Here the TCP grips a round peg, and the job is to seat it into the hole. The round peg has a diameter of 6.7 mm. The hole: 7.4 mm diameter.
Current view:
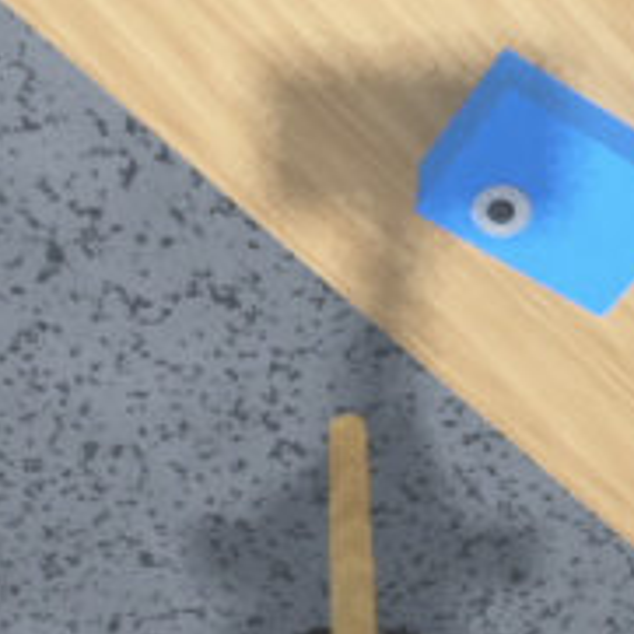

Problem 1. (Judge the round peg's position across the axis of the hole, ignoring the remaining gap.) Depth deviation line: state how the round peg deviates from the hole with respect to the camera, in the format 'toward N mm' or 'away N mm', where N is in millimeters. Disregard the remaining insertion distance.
away 1.9 mm
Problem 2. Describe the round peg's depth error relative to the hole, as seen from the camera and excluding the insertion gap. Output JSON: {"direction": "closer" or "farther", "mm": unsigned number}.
{"direction": "farther", "mm": 1.9}
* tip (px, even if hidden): [346, 425]
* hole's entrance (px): [500, 211]
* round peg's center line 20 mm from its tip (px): [349, 508]
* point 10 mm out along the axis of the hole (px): [502, 232]
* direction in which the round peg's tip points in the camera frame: [-0.11, -0.49, 0.87]
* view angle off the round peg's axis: 43°
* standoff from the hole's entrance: 77.3 mm
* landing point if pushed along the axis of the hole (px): [379, 212]
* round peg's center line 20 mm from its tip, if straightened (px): [334, 508]
